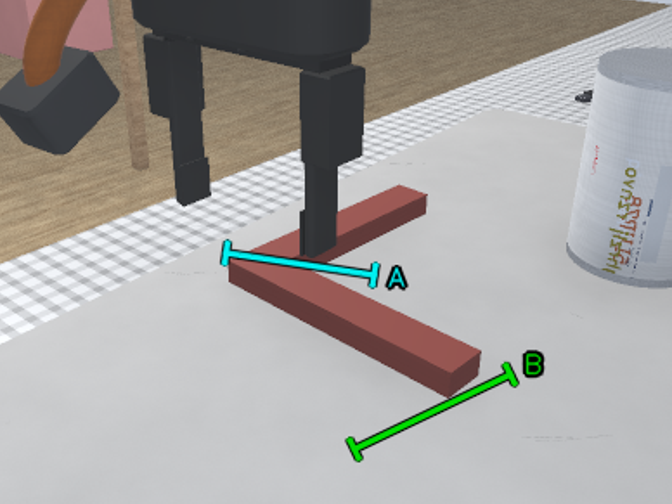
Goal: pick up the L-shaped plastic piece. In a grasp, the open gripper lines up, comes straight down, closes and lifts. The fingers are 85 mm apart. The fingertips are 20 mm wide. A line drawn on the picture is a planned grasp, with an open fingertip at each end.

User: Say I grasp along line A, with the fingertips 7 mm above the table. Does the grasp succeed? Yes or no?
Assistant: Yes
